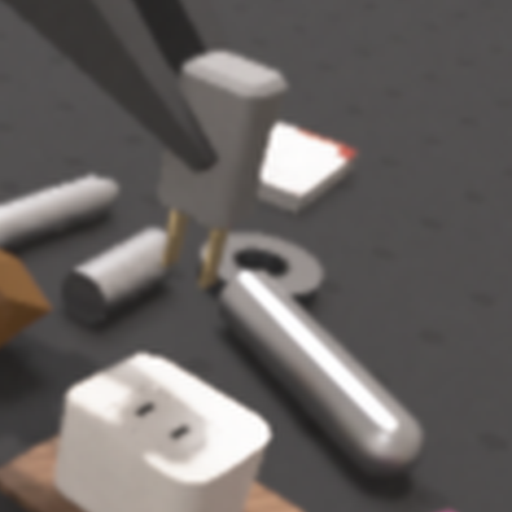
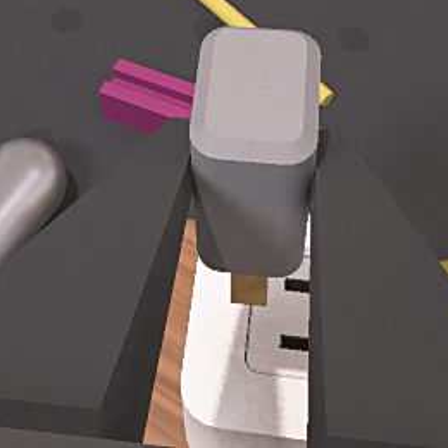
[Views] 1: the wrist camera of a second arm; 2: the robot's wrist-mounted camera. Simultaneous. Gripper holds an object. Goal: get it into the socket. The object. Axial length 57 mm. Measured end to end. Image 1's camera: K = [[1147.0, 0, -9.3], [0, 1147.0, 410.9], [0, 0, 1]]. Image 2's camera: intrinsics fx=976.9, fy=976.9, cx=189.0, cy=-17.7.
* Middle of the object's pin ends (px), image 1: x=187, y=274
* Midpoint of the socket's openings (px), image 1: x=162, y=420
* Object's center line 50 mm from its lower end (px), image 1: x=230, y=95
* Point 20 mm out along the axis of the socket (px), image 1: x=176, y=362
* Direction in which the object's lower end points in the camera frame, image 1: [-0.10, 0.79, 0.60]
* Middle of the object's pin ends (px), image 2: x=251, y=267
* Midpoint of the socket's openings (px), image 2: x=300, y=314
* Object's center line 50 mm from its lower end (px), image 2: x=256, y=110
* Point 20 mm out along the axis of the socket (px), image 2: x=305, y=273
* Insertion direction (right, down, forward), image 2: [0.03, 0.66, 0.75]
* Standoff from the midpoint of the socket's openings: 39.1 mm
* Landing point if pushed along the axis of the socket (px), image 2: x=248, y=350
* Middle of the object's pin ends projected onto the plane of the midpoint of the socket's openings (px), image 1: x=159, y=392

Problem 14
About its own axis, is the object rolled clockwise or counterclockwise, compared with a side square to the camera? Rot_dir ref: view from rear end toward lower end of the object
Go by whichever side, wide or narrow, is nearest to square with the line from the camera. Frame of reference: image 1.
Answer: Clockwise

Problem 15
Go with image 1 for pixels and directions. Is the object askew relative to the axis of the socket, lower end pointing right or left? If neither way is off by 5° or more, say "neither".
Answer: neither

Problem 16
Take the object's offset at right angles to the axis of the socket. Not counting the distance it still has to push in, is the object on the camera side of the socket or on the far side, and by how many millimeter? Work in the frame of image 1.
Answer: On the far side, 13.4 mm.

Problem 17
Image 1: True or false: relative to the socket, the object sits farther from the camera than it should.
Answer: True

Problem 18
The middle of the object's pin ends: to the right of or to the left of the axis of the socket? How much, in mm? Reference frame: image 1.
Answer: Left, 2.6 mm
